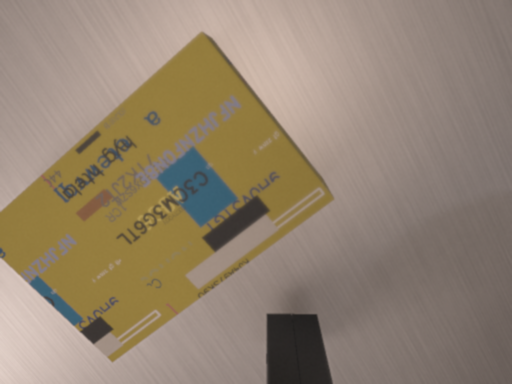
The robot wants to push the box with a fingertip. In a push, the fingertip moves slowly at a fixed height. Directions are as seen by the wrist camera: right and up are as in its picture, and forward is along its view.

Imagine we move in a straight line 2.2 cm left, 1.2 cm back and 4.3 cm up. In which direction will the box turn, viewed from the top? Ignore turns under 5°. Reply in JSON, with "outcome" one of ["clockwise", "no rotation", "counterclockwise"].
{"outcome": "counterclockwise"}

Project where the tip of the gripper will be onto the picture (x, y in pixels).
(219, 204)

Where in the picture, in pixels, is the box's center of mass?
(161, 204)

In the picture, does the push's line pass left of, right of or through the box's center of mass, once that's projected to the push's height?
Right of it
